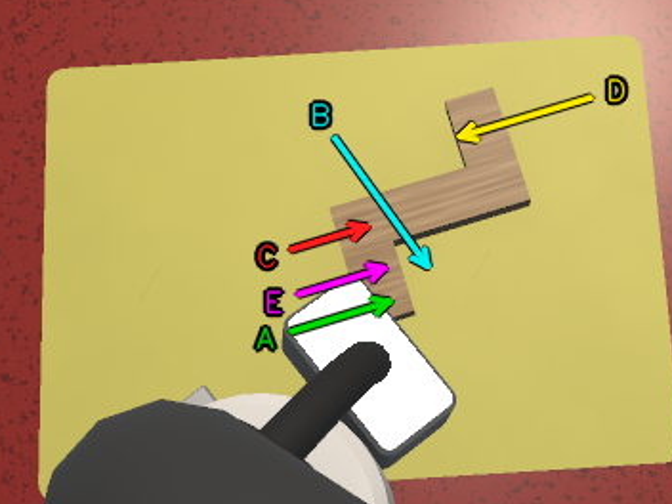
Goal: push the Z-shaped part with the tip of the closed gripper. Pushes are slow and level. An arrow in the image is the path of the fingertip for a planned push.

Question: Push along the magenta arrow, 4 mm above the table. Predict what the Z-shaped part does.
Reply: It slides, and turns counterclockwise by about 10° (seen from above).

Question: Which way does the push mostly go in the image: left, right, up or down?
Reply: right

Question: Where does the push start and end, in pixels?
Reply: From [298, 294] to [384, 268]
